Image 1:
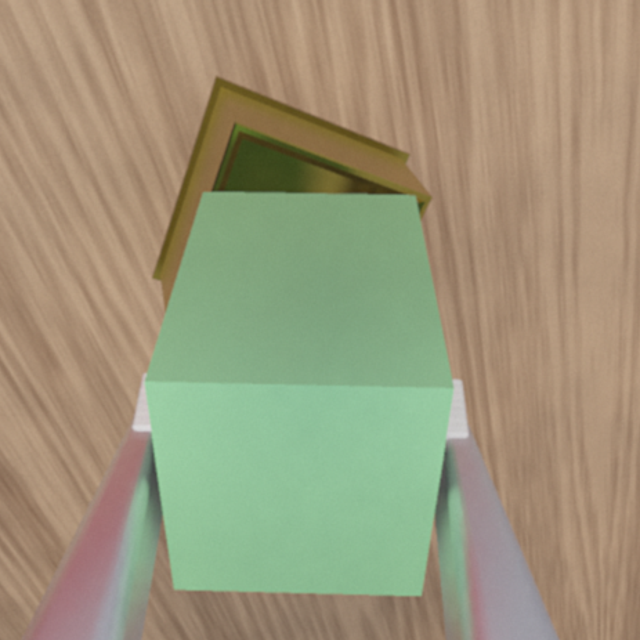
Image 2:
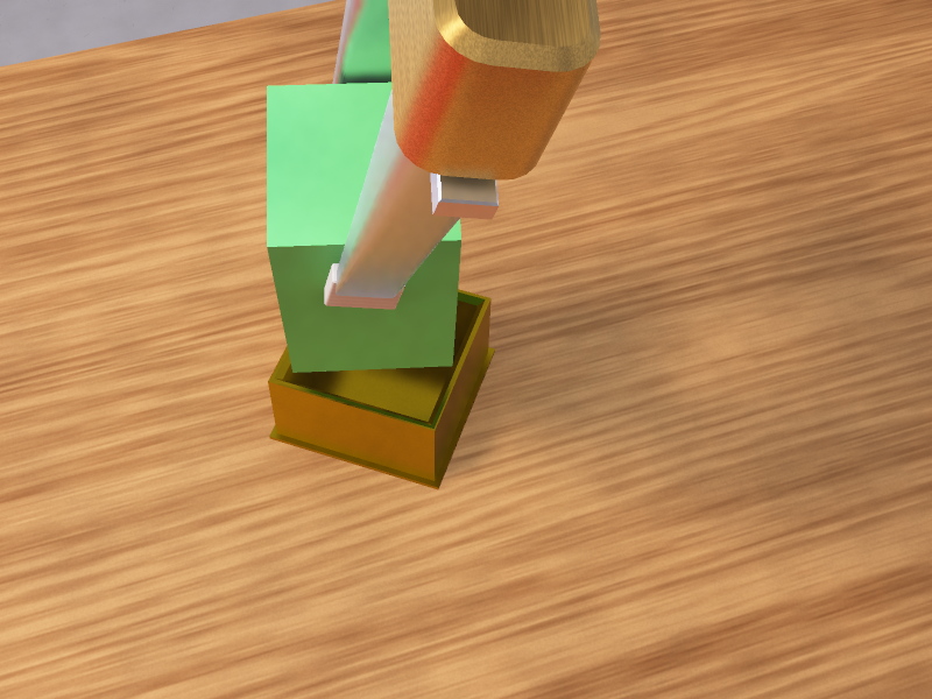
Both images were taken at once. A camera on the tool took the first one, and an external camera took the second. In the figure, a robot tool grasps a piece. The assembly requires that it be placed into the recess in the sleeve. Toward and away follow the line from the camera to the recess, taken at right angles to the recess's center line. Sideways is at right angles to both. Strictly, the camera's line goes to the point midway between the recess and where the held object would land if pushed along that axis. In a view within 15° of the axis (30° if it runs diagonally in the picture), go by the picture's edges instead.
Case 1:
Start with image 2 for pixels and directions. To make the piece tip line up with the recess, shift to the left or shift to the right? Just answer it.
Right

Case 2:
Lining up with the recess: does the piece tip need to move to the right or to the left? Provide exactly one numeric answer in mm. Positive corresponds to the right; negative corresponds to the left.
3.1

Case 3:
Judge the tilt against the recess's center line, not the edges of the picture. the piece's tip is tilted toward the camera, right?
no

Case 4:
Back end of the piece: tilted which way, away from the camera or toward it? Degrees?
Toward the camera, 12°

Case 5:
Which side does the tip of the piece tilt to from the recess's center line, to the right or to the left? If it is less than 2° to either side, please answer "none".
none

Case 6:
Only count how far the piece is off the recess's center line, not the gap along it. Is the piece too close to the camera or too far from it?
Too close

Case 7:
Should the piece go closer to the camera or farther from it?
Farther

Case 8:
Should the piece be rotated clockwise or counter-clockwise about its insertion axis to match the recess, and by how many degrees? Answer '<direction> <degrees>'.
clockwise 23

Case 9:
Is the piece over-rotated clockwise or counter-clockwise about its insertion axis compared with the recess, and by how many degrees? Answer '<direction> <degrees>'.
counter-clockwise 23
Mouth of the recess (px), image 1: (296, 262)
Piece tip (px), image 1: (307, 290)
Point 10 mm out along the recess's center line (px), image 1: (303, 278)
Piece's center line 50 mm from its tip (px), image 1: (302, 403)
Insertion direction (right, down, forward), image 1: [-0.18, -0.65, 0.74]
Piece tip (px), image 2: (370, 298)
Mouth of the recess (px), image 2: (382, 338)
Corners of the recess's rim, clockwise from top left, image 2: (340, 264), (478, 302), (428, 418), (282, 375)
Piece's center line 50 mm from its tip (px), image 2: (365, 219)
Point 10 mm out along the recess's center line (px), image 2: (381, 319)
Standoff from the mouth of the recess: 23.3 mm
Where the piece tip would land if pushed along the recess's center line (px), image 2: (373, 341)
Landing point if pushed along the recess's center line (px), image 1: (291, 252)
